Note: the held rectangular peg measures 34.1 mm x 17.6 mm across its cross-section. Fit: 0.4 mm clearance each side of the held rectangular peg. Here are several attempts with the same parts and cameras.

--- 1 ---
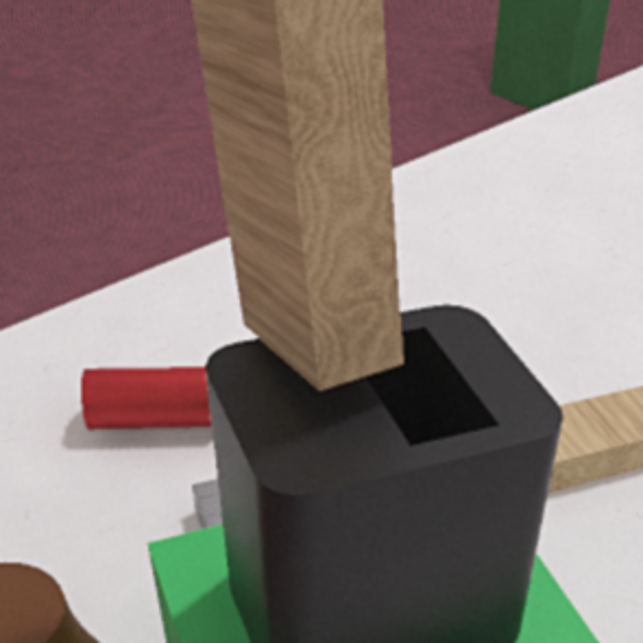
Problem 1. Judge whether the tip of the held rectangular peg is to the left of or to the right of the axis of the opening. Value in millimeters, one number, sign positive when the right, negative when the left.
-19.4
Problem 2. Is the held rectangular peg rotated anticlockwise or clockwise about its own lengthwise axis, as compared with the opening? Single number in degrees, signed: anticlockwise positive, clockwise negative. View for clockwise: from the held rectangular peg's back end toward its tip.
8
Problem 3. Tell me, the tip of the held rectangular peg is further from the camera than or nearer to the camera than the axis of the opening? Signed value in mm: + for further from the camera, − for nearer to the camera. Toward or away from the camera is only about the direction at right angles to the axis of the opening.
6.5
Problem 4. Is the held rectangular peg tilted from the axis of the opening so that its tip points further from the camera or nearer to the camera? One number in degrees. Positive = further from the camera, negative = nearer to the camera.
-8

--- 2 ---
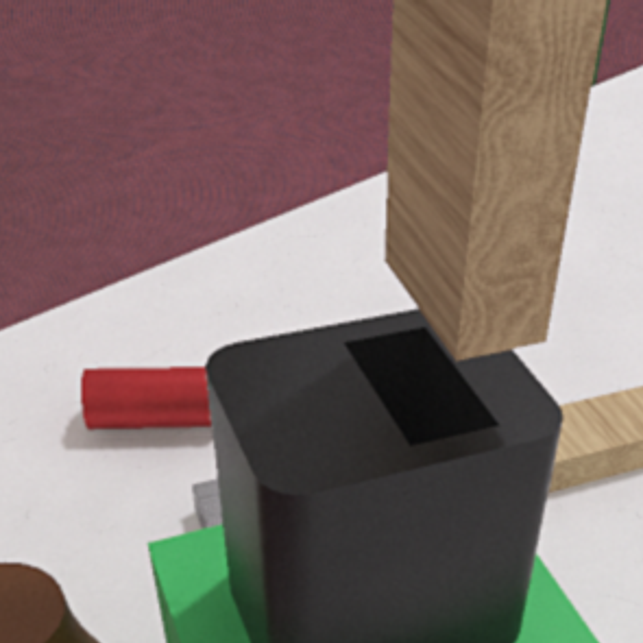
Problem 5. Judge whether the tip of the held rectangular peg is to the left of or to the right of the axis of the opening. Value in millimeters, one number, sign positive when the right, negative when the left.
6.9
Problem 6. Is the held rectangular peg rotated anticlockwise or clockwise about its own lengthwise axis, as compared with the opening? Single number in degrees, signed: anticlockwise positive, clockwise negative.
-1
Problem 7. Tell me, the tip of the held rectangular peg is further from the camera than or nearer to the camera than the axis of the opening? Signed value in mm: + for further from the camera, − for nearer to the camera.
3.6
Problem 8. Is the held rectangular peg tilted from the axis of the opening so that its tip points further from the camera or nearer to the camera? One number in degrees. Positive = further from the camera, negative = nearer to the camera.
1

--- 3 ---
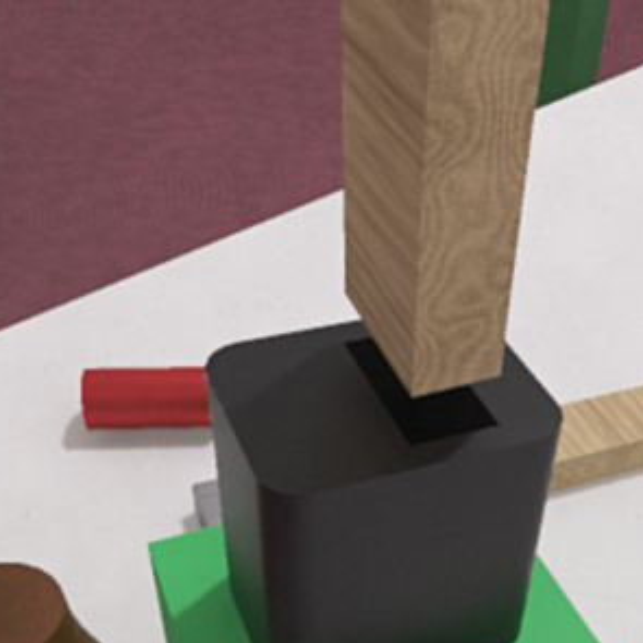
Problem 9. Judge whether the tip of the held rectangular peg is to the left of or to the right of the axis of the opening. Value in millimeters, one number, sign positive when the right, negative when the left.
-0.5
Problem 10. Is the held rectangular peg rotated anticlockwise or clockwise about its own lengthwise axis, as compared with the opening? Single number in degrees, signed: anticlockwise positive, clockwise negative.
0
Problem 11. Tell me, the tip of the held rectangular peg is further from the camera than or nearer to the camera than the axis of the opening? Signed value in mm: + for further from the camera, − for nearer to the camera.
3.0
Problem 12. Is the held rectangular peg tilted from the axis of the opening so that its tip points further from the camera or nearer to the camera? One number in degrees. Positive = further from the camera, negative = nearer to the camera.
2

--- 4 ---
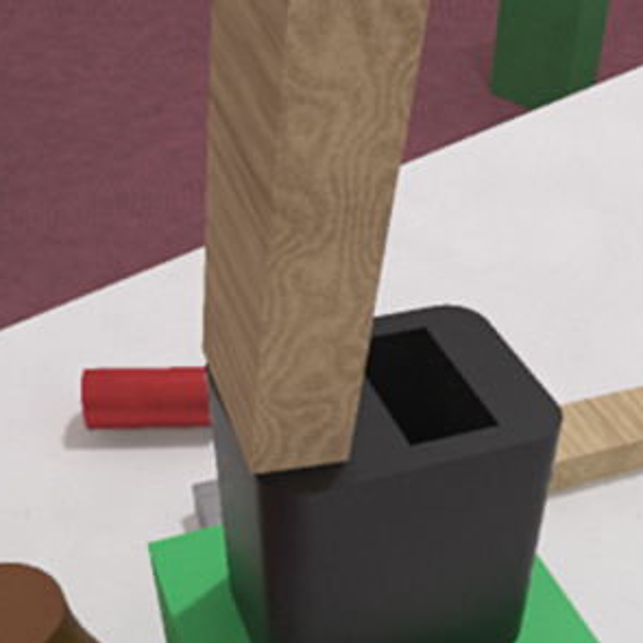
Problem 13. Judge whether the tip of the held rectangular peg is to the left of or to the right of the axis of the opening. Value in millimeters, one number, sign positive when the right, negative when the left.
-27.4
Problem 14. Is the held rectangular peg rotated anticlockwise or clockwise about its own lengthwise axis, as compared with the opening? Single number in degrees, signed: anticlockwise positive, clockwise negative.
-1
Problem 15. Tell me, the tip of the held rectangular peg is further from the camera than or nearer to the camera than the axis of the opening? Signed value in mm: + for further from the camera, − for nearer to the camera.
-11.3
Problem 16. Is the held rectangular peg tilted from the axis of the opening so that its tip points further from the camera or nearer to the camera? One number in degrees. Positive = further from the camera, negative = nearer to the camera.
3

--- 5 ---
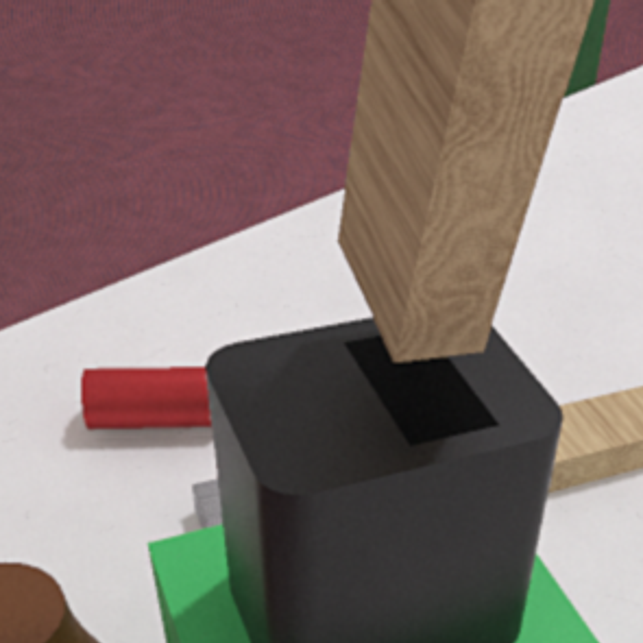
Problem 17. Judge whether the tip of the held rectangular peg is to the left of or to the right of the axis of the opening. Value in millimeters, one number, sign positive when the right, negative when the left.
-3.1
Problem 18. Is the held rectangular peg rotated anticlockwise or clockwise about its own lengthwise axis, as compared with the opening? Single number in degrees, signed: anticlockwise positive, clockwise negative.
-2
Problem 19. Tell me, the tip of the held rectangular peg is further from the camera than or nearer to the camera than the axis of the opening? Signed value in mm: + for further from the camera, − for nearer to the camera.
7.3
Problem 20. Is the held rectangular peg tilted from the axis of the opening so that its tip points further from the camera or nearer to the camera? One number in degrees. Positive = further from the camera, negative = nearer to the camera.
7
